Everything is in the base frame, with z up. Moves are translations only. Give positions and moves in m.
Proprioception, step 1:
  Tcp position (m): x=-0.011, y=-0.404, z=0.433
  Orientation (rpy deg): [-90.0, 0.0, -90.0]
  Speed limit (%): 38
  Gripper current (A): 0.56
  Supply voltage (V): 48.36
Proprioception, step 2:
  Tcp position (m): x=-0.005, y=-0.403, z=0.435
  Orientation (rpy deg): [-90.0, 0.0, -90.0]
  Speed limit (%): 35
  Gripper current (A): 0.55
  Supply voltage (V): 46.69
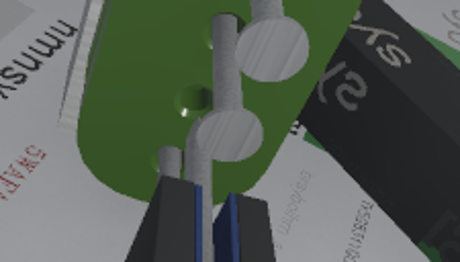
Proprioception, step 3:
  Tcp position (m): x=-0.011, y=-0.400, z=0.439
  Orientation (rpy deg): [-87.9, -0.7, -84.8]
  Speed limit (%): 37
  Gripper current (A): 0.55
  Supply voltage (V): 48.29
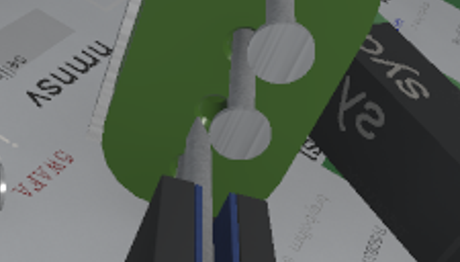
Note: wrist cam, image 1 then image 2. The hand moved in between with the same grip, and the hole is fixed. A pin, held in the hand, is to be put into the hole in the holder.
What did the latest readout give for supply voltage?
48.29 V

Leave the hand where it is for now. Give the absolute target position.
x=-0.011, y=-0.400, z=0.439
